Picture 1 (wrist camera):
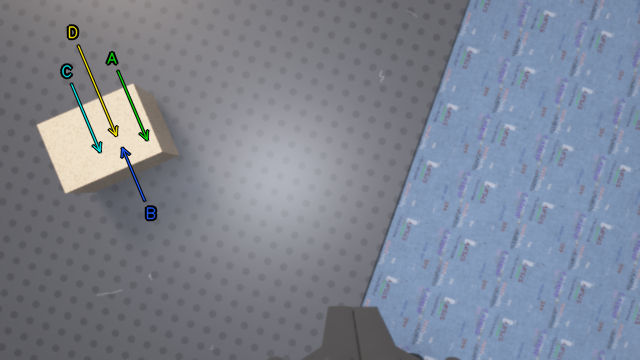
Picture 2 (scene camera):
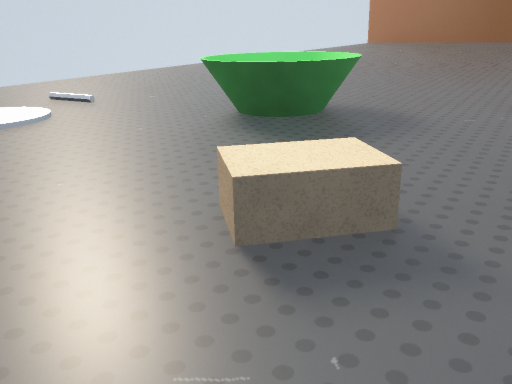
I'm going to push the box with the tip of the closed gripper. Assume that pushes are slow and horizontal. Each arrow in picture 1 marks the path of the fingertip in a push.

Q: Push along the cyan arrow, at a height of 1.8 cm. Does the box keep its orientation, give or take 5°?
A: No
